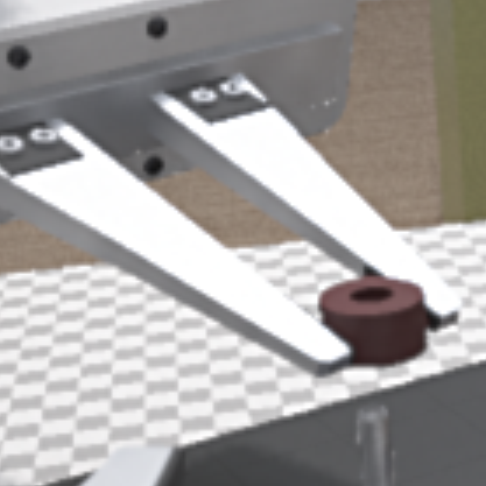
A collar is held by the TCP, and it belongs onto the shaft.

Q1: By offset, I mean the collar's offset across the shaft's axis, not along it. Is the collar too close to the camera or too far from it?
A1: Too far
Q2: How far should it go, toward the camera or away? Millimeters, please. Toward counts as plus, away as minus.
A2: +4 mm
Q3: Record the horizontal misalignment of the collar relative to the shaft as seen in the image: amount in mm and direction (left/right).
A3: 2 mm right
